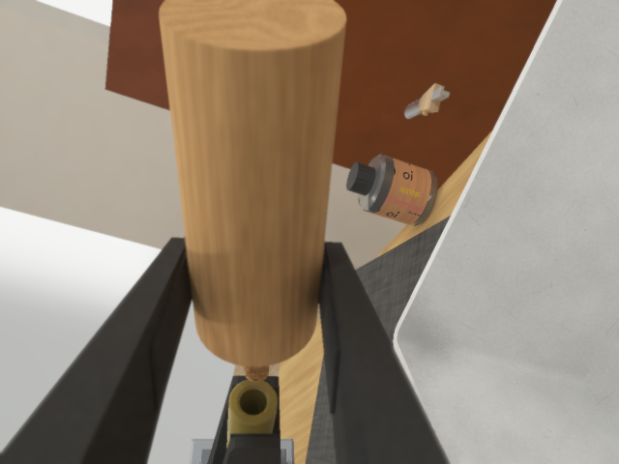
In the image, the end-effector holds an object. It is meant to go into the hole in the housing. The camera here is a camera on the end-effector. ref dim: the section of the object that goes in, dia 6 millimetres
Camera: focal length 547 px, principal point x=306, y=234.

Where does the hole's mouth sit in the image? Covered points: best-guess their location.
x=253, y=400
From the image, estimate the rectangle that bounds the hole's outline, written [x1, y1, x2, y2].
[239, 387, 267, 413]
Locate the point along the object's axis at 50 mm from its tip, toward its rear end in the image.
x=255, y=207
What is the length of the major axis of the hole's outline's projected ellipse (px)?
28 px
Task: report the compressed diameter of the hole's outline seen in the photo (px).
26 px
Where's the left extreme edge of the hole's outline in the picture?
x=239, y=399
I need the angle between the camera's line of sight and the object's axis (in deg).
34 degrees
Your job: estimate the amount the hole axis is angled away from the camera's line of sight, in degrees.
25 degrees
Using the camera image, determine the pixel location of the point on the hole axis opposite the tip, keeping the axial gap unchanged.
x=255, y=387
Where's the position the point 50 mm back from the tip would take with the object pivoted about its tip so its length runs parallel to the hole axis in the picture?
x=273, y=229
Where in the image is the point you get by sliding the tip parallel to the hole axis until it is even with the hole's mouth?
x=255, y=385
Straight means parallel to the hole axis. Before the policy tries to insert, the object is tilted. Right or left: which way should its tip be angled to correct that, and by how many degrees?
Left, 4 degrees
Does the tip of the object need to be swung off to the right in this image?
No.
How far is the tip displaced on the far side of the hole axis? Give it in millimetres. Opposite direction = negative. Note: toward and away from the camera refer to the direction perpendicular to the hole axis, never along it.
4.0
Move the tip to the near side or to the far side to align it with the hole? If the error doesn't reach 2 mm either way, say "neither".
Near side
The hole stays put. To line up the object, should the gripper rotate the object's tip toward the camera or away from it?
Rotate the tip 6° away from the camera.
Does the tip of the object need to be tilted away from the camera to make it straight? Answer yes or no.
yes
